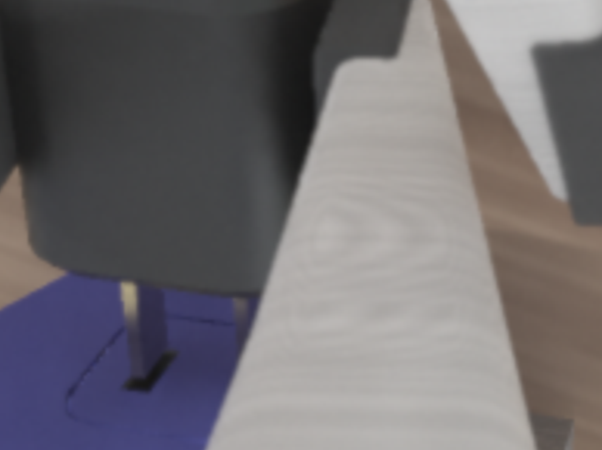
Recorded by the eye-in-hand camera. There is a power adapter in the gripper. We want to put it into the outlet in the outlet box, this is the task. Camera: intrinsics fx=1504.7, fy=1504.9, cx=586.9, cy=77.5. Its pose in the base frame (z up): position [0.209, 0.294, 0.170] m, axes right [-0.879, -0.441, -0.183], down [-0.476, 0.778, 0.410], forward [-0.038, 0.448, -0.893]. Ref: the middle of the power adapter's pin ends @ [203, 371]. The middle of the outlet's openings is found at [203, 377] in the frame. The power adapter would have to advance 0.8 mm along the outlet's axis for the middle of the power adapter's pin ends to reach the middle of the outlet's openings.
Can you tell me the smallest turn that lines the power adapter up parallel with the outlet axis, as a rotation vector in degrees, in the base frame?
[0, 0, 0]

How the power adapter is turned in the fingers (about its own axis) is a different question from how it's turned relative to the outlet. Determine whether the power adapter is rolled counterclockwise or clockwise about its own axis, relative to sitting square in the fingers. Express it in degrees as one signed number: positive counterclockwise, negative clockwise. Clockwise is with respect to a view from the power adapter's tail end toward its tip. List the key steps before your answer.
Across its tip, its midline runs from [144, 362] to [263, 380]
Square in the fingers, that would run from [140, 369] to [267, 372]
So it's rolled about 11° clockwise
=> -11

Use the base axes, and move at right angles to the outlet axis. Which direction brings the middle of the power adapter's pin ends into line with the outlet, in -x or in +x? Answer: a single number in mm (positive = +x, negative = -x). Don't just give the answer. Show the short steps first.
Move right ≈ 0.0 mm, along [-0.82, -0.37, -0.44]
Move away from the camera ≈ 0.0 mm, along [0.40, 0.18, -0.90]
x: 0.0 × -0.82 + 0.0 × 0.4 = 0.0 mm
=> 0.0

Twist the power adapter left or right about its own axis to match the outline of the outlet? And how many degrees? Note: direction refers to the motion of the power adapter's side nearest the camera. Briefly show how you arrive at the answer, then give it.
Across its tip, its midline runs from [144, 362] to [263, 380]
Matched to the outlet, that would run from [144, 362] to [263, 380]
So it's rolled about 0°
=> 0 deg

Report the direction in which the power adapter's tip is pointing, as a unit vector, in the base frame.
[-0.41, 0.91, 0.00]
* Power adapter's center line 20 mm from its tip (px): [190, 217]
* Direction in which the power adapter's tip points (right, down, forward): [-0.04, 0.90, 0.42]
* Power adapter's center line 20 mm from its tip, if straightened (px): [190, 217]
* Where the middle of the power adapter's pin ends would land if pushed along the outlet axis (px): [204, 377]
